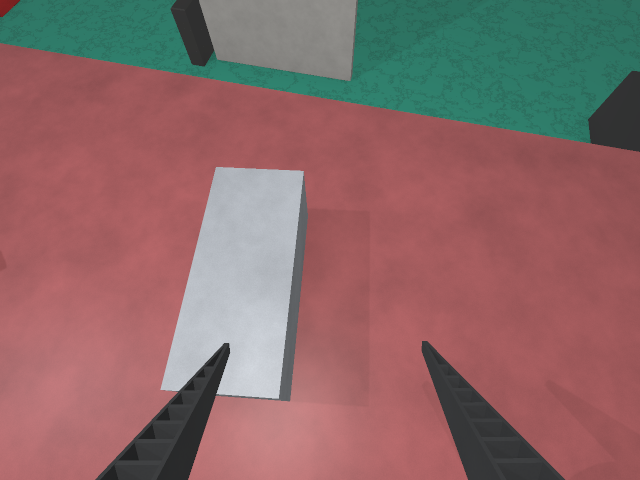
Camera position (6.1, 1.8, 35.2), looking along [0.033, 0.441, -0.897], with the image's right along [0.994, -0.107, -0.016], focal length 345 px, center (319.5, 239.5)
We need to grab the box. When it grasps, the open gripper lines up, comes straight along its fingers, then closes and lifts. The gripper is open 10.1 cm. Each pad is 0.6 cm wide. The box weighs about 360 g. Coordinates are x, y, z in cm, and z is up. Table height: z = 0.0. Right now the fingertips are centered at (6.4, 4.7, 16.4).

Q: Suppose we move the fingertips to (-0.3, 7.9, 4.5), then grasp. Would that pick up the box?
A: Yes

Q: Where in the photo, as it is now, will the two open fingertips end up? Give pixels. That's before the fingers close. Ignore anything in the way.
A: (187, 340) and (303, 339)

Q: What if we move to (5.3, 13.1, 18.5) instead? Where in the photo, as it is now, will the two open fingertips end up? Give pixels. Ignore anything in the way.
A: (204, 195) and (378, 193)

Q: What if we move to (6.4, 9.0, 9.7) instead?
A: (252, 304) and (386, 302)

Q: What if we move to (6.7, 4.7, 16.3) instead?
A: (235, 347) and (426, 345)

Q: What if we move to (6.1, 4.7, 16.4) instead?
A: (224, 348) and (416, 346)

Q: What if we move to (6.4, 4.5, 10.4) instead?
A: (251, 365) and (400, 363)

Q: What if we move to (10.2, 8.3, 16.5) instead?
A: (296, 276) and (472, 274)

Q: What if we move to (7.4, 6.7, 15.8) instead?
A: (250, 311) and (428, 310)
